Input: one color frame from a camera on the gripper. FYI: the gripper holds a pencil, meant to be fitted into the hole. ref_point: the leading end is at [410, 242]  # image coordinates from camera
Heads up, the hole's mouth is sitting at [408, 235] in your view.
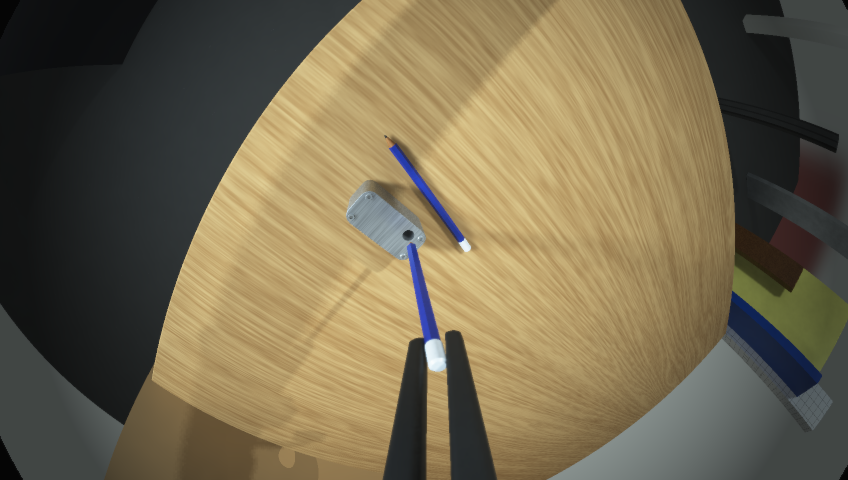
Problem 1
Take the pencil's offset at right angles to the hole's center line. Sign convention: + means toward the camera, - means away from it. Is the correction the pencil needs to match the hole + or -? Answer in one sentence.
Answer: The correction is +.

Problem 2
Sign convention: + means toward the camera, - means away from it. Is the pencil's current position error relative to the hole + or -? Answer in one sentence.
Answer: The error is -.

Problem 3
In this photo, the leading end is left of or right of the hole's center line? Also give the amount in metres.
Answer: 0.0003 m right

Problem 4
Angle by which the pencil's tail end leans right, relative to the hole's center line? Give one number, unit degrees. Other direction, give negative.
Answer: -1

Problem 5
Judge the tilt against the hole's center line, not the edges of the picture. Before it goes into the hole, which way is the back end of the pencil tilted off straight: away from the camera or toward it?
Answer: The back end is tilted 7° toward the camera.

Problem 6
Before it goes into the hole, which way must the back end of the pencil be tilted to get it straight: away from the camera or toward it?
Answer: The back end must be tilted 7° away from the camera.

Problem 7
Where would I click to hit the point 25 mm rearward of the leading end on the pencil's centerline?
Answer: [413, 254]

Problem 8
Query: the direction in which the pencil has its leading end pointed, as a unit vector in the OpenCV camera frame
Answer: [-0.14, -0.34, 0.93]

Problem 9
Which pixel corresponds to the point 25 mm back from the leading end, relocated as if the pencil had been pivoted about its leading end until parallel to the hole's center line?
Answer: [414, 257]

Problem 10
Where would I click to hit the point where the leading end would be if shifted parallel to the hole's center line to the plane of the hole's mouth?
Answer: [409, 238]
